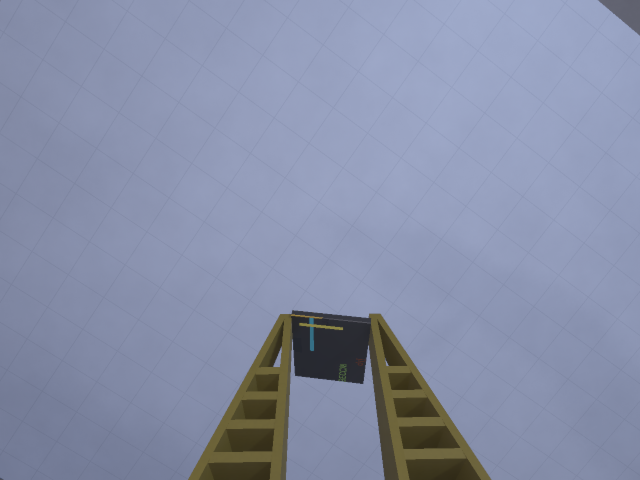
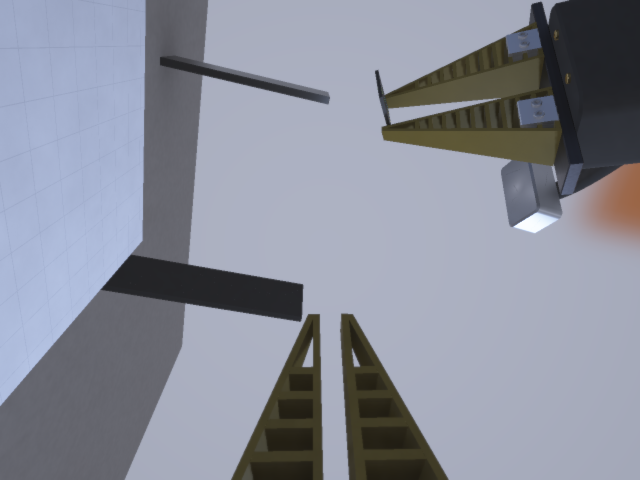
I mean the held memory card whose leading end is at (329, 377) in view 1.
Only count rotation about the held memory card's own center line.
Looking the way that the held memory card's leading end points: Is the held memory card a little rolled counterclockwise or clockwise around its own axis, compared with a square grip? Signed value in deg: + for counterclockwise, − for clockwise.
-9
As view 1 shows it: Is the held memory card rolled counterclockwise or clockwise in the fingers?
clockwise
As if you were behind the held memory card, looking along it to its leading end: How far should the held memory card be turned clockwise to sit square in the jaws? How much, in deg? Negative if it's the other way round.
-9
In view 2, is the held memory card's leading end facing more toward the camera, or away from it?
toward
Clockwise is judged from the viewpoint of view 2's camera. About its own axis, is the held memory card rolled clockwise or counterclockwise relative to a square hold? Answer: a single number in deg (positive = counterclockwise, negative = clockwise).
9
